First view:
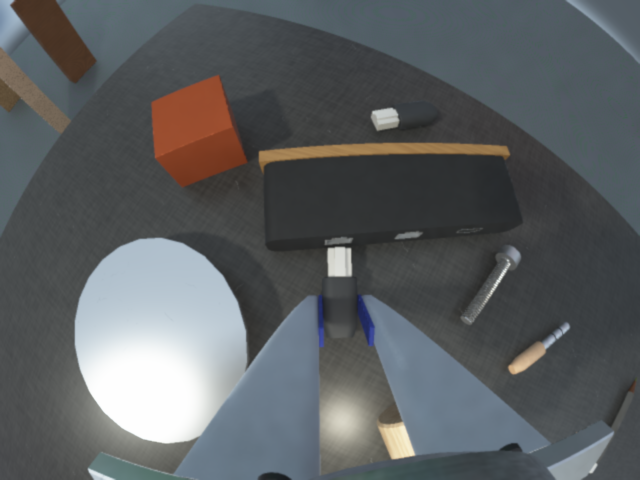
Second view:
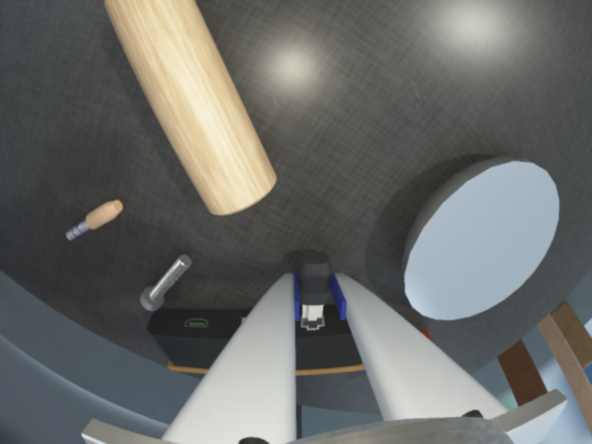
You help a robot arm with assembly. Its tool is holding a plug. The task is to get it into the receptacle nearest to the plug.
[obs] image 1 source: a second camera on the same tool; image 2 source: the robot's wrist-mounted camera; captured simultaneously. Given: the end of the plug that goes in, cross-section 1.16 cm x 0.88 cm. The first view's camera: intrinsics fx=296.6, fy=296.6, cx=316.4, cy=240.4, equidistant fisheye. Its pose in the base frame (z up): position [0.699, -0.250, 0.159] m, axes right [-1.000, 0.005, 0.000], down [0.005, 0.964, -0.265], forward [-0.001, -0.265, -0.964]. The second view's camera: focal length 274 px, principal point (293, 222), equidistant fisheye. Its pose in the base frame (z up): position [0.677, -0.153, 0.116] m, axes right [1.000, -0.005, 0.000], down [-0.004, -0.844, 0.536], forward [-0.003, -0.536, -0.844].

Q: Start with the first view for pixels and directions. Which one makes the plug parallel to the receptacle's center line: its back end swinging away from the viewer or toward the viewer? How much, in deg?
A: Away, 1°
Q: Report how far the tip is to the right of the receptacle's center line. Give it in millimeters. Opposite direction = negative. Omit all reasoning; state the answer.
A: -0.2
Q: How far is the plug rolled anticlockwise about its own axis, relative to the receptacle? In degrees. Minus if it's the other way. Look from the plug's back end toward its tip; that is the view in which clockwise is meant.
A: 0
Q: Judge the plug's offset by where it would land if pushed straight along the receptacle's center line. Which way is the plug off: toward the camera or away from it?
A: Away from the camera, 3.1 mm.
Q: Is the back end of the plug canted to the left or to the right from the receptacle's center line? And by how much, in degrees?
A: Left, 5°
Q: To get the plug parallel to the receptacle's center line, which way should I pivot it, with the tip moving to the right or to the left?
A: Left
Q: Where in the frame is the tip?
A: (339, 249)
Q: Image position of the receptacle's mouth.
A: (338, 241)
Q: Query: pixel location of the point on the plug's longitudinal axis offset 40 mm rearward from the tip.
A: (340, 327)
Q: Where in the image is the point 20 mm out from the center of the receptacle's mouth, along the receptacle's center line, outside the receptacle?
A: (342, 280)
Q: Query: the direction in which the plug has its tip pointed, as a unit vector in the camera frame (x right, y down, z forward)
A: [0.00, -0.96, 0.27]
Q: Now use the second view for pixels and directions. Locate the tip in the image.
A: (311, 313)
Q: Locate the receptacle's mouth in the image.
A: (312, 321)
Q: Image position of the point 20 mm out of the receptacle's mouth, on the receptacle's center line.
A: (311, 299)
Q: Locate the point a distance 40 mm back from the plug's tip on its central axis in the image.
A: (315, 265)
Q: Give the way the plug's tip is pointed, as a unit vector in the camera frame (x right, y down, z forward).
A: [0.00, 0.84, 0.54]
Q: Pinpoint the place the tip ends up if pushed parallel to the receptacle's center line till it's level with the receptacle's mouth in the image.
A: (312, 317)
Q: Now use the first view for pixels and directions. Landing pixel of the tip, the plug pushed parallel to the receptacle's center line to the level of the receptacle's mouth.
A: (338, 243)
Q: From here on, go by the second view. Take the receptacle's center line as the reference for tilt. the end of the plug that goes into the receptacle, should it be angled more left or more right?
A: right
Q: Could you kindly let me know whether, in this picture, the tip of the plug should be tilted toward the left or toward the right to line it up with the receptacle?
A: The tip should be tilted toward the right.
